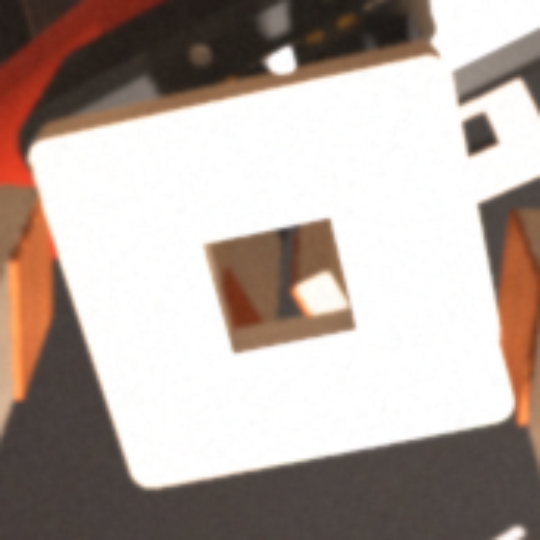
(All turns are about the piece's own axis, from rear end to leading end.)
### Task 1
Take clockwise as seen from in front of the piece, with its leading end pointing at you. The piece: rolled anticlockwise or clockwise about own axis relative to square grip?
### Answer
Clockwise

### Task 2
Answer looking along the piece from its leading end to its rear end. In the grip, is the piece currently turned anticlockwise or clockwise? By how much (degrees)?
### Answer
15.7° clockwise

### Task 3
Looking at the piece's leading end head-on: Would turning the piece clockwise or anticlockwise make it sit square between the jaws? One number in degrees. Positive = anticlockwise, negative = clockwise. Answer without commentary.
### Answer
15.7

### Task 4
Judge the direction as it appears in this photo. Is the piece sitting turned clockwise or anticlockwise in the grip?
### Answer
Anticlockwise
